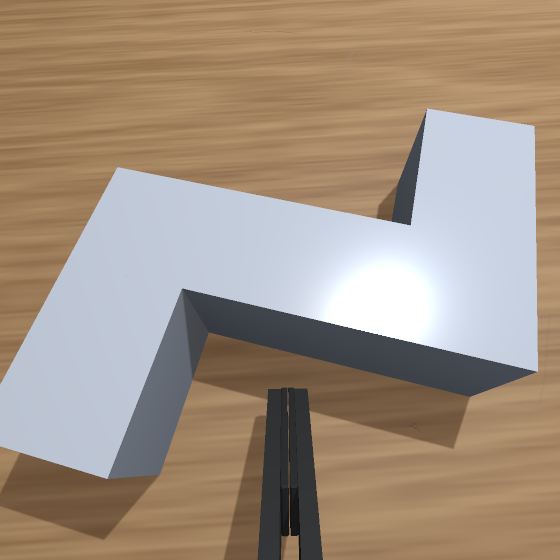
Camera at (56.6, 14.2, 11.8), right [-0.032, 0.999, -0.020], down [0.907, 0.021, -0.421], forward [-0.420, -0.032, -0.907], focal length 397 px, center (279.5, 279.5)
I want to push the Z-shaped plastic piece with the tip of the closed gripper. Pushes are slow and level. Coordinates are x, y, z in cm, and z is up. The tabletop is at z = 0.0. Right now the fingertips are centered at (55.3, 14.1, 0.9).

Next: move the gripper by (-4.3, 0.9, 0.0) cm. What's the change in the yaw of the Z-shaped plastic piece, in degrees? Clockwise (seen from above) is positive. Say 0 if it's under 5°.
-15

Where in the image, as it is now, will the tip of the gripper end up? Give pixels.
(321, 264)
